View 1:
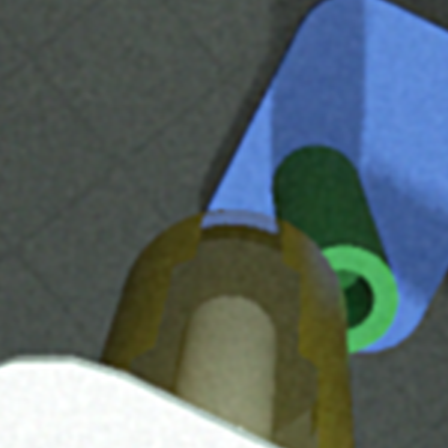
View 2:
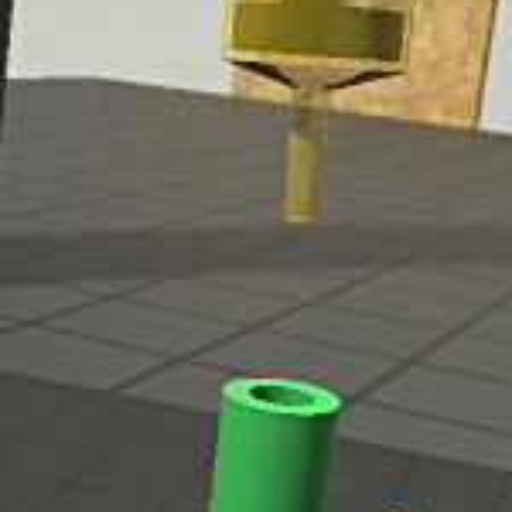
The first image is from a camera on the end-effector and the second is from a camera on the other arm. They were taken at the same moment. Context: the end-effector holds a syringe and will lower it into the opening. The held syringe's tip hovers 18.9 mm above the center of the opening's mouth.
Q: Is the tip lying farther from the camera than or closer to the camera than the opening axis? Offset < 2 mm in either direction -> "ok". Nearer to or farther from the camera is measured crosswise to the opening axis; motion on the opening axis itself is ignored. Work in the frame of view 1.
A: Closer
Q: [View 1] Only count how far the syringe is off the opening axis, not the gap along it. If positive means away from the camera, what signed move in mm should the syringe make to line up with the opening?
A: +12.4 mm
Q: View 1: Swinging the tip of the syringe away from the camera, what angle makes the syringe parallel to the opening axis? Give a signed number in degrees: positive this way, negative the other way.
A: -1
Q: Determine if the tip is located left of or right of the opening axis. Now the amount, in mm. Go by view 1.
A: Left, 11.7 mm
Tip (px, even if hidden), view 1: (239, 264)
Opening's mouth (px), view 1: (342, 300)
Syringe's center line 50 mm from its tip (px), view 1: (218, 425)
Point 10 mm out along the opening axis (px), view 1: (348, 325)
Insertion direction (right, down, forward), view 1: [0.01, -0.24, 0.97]
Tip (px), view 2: (299, 220)
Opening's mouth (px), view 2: (281, 395)
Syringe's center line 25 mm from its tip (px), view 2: (317, 25)
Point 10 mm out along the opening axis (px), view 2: (292, 315)
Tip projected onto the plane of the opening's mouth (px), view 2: (282, 359)
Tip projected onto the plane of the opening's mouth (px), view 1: (236, 221)
